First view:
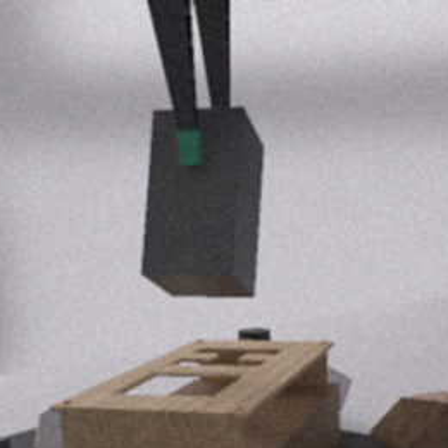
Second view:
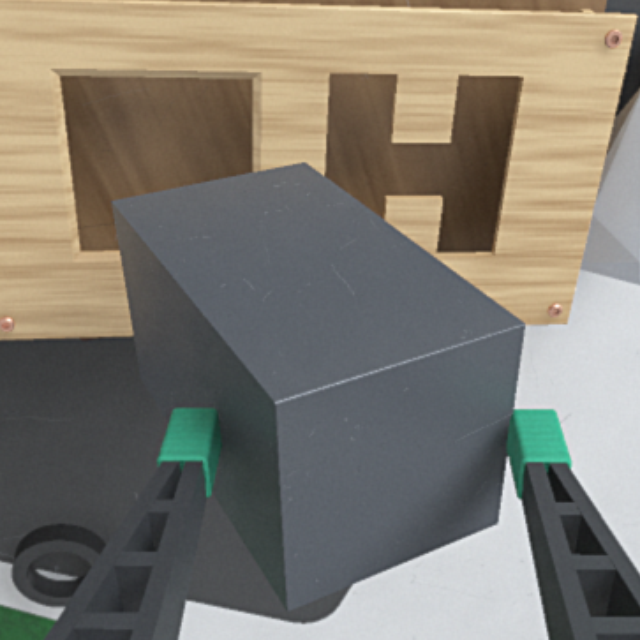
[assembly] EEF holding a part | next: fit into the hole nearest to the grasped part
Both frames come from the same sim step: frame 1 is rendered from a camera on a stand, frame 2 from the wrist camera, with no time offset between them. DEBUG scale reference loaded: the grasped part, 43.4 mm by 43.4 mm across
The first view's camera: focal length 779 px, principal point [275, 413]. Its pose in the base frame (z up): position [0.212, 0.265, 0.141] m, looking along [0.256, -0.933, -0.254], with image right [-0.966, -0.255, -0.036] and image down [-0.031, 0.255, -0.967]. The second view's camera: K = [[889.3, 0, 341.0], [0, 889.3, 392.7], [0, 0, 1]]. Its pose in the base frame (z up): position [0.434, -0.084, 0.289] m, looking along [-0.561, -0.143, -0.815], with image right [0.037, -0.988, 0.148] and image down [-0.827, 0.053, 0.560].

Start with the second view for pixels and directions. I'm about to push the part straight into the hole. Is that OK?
No. Tilt the part's rear end 20° to the left, pivoting on its tip. Roll it 4° clockwise, as seen from its rear end. Move the part 13 mm to the left and 7 mm toward the viewer. Then guide it straight in.

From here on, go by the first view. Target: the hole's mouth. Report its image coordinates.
[181, 382]

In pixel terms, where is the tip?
[200, 287]

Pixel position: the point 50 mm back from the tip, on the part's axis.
[207, 184]

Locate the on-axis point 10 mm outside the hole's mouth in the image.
[180, 362]

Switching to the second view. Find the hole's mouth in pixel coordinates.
[163, 171]

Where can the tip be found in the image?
[220, 272]

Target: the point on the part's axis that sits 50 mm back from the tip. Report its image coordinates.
[323, 385]

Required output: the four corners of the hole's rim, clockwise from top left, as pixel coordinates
[58, 77], [253, 80], [253, 252], [79, 255]

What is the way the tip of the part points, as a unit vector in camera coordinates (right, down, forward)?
[-0.48, -0.51, 0.71]

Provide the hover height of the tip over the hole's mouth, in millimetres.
44 mm

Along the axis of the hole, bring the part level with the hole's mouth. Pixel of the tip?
[214, 197]

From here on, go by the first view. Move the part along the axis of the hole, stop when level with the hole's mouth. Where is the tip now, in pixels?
[205, 377]

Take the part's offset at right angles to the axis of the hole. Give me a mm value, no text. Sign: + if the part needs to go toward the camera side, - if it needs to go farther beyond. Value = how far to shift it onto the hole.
9

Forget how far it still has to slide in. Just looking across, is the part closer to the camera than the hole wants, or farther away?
farther away
